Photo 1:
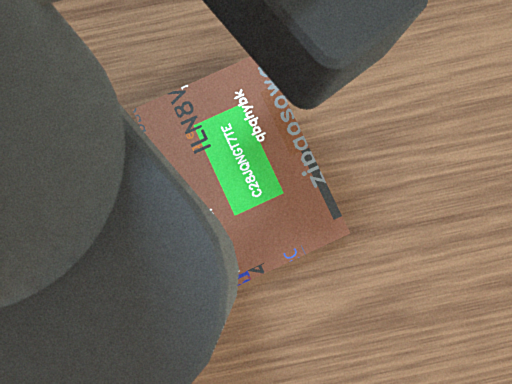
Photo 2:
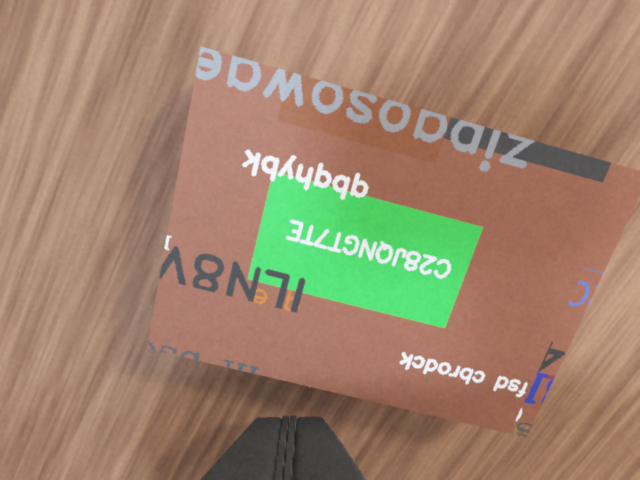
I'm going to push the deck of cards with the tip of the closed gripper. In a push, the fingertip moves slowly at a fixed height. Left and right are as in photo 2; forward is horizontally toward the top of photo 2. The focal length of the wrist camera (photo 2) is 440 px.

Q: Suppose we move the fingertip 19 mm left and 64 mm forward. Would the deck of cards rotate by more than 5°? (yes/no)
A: yes

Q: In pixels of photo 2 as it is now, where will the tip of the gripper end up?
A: [192, 174]

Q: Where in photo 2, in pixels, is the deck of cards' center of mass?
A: [378, 253]
